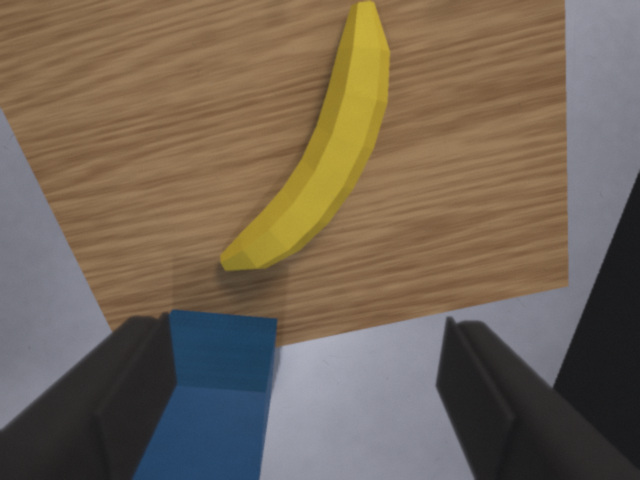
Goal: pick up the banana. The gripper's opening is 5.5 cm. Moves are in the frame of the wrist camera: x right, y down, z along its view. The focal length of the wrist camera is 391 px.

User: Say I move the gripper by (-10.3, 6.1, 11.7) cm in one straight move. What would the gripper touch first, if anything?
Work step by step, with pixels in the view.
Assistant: Path of the gripper's tip: (308, 350) to (110, 406)
Height above the table: 12.9 cm to 3.8 cm
After 12.8 cm, a finger hits the cube at (199, 415).
Answer: The cube
